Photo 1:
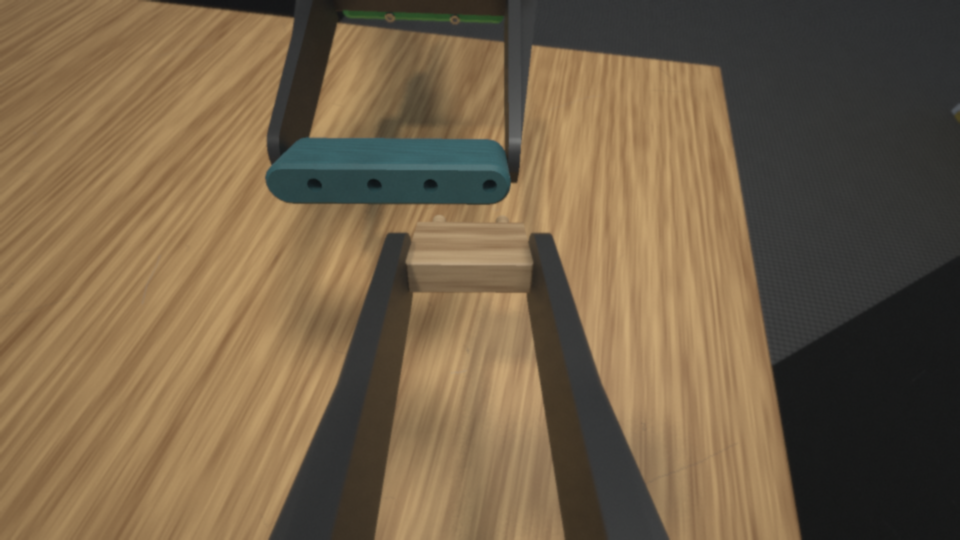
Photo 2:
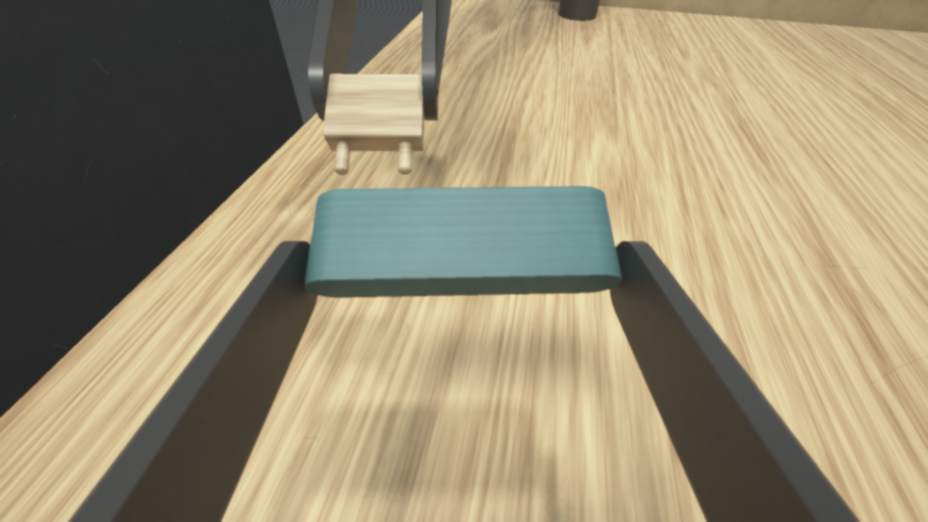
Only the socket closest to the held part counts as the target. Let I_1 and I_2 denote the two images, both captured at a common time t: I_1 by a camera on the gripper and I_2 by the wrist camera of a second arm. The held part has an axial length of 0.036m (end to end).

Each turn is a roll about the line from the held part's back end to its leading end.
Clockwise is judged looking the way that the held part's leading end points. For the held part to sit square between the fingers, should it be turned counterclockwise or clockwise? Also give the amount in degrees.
0 degrees
